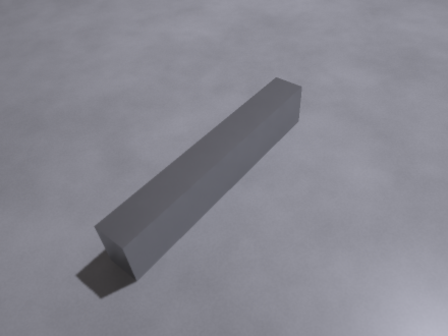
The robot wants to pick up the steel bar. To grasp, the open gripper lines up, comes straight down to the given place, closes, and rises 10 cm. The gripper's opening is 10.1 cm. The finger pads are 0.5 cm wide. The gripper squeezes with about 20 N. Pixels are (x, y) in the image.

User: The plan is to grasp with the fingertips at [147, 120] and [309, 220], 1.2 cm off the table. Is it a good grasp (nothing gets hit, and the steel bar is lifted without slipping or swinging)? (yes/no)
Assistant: yes
